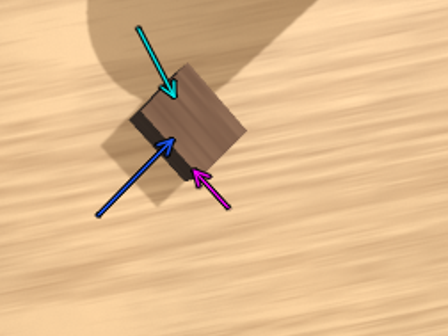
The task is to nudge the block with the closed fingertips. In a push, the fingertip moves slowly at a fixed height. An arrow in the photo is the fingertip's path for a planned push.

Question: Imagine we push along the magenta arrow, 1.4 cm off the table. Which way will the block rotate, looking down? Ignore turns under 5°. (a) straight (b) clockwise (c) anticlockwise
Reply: b
